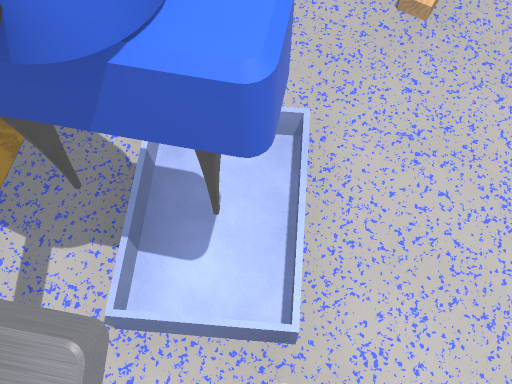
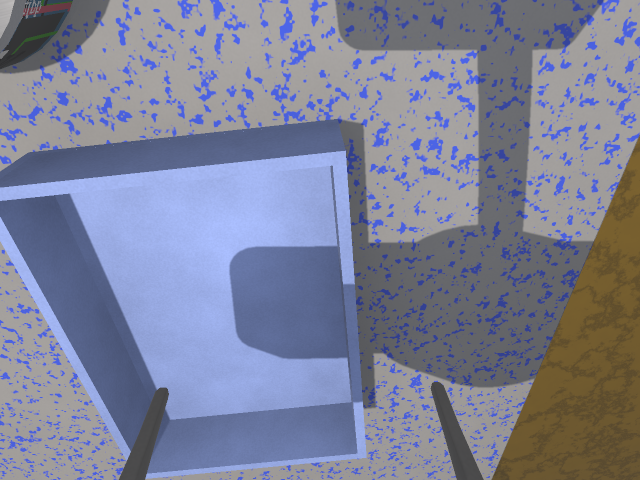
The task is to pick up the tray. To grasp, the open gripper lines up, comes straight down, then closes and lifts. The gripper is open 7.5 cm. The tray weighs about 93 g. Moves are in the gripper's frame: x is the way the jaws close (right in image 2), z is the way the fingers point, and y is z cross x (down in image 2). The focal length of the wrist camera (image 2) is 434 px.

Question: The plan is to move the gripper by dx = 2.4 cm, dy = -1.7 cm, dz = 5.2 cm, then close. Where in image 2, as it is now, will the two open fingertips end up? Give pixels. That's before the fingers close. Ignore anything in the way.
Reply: [262, 243] and [464, 242]

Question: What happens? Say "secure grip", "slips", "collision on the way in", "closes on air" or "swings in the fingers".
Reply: secure grip
